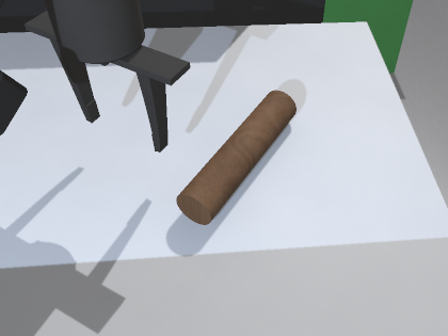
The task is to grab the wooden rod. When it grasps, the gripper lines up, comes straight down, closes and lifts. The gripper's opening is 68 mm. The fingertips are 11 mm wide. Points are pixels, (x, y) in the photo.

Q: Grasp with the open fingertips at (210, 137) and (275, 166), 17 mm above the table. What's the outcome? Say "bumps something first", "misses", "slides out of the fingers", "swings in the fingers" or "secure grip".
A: secure grip
